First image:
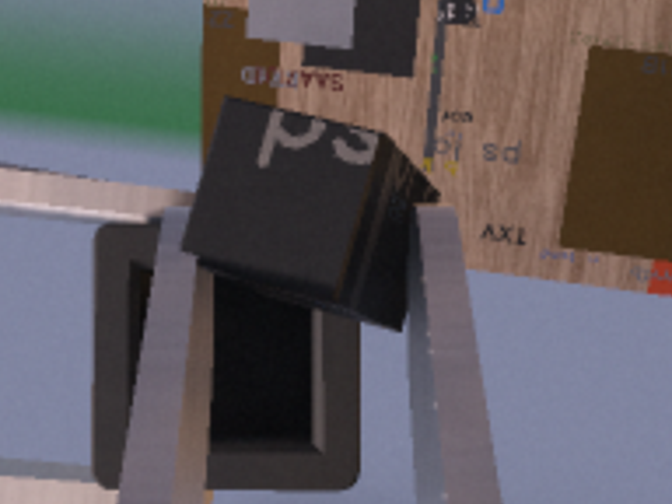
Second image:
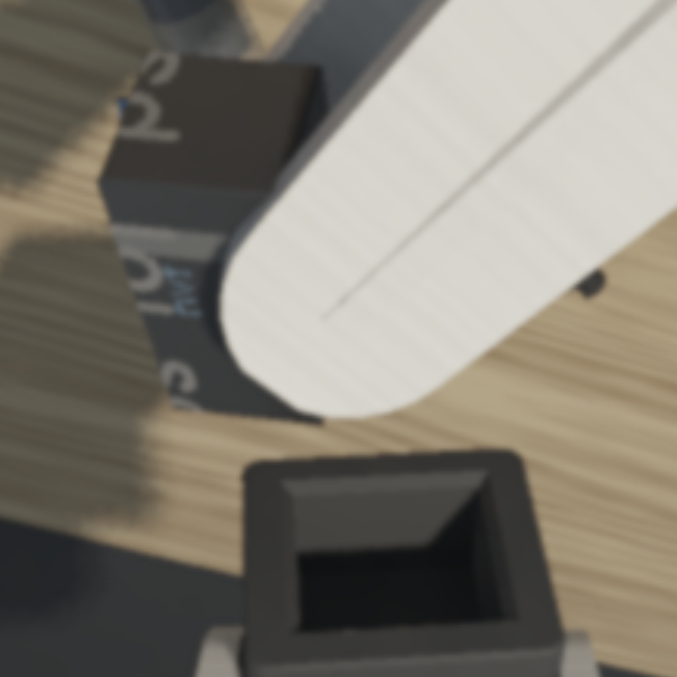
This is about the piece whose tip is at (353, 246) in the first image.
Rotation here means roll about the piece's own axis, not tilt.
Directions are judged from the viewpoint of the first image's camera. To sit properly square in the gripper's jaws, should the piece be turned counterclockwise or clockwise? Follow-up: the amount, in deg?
counterclockwise, 17 deg
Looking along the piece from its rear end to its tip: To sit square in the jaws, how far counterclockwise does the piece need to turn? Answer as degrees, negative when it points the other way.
17
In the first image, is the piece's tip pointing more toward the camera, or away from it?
away
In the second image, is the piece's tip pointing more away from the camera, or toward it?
away
